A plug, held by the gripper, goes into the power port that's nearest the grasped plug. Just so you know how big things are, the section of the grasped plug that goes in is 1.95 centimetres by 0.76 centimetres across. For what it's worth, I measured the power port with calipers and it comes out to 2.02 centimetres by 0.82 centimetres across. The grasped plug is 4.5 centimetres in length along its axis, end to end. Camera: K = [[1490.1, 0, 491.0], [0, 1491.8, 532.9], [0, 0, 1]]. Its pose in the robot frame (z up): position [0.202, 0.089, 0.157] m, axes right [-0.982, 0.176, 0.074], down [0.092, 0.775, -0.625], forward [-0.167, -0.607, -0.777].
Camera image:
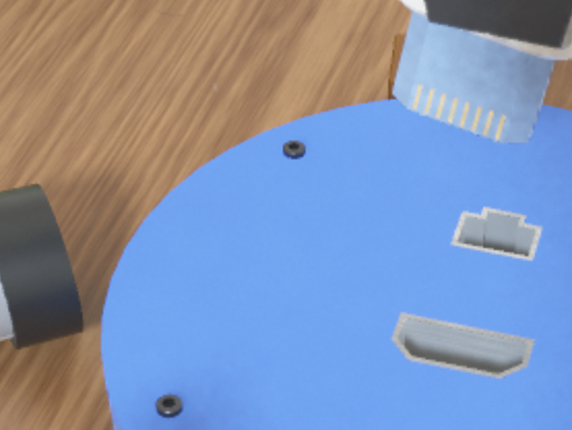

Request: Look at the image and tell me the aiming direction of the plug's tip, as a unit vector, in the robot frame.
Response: [0.23, 0.15, -0.96]
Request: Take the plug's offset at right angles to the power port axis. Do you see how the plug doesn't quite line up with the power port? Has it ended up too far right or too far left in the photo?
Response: It's ended up too far left.
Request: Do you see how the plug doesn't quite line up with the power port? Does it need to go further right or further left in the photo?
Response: It needs to go further right.
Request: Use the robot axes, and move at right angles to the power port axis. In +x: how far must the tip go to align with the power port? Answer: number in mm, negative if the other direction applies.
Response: -2.5
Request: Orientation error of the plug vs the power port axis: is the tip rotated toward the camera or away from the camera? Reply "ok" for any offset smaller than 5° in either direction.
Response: Toward
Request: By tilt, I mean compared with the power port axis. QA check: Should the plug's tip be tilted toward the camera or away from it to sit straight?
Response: The tip should be tilted 12° away from the camera.
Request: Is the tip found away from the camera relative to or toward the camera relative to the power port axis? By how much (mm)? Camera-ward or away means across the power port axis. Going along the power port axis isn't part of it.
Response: 0.3 mm toward
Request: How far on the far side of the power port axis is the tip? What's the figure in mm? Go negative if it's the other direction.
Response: -0.3
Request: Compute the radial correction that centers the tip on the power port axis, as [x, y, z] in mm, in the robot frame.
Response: [-2.5, 0.3, 0.0]
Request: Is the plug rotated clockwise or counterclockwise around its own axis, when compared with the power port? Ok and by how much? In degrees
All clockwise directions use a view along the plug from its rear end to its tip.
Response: 2° clockwise
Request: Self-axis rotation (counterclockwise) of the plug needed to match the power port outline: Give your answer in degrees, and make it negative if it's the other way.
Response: 2
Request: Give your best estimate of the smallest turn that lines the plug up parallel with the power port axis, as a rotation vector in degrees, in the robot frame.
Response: [-9, 14, 0]
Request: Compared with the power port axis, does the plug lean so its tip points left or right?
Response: Left
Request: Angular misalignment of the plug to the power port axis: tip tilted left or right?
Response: Left
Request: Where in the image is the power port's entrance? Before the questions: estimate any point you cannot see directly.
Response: (460, 347)
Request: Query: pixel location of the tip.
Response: (460, 117)
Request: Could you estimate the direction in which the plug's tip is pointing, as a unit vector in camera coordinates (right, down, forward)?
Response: [-0.27, 0.74, 0.62]
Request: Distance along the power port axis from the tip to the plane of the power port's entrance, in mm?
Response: 43.2 mm
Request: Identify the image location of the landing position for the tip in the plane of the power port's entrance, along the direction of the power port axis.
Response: (444, 347)
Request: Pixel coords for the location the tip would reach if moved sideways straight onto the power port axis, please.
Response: (479, 117)
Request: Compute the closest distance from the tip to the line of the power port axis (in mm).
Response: 2.5
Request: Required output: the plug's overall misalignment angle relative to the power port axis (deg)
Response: 16
